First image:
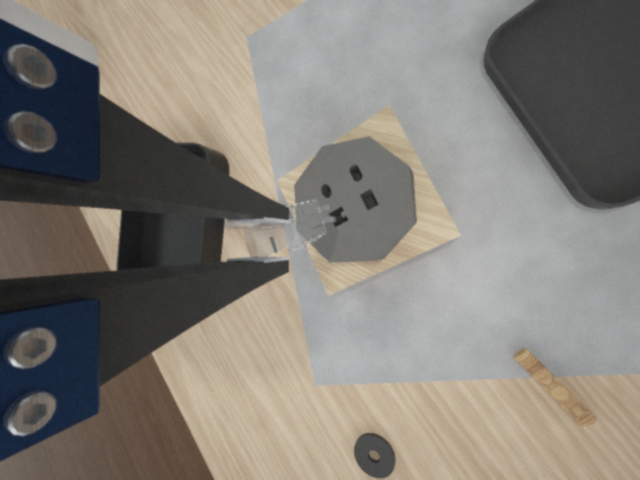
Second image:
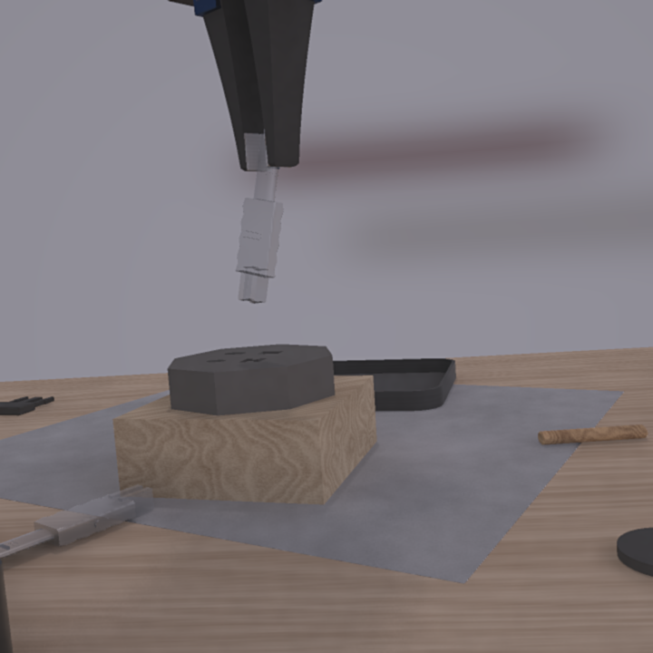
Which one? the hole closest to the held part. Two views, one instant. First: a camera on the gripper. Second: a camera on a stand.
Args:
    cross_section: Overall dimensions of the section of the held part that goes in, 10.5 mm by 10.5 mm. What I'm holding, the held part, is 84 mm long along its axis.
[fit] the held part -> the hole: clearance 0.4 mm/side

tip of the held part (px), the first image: (323,214)
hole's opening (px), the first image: (338,216)
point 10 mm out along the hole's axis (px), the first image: (333,215)
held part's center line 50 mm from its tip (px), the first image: (290,228)
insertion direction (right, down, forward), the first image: [0.40, 0.00, 0.92]
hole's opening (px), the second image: (253,360)
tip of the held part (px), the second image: (251,301)
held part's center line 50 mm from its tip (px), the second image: (263,204)
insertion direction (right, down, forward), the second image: [0.07, 0.99, 0.11]
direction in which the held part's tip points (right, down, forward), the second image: [-0.14, 0.97, 0.20]
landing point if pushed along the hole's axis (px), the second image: (256,359)
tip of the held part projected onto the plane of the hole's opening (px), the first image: (340,218)

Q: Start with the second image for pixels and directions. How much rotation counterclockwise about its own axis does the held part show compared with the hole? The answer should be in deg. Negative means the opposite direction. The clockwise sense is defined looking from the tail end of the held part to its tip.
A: -13

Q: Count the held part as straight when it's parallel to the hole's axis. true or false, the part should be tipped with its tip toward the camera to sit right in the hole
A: true

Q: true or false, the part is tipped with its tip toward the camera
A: false

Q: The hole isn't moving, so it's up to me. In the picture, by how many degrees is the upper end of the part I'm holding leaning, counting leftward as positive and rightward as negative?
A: -11°

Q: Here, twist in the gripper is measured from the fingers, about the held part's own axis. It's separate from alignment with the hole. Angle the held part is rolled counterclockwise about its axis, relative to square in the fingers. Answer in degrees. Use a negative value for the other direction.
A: 14
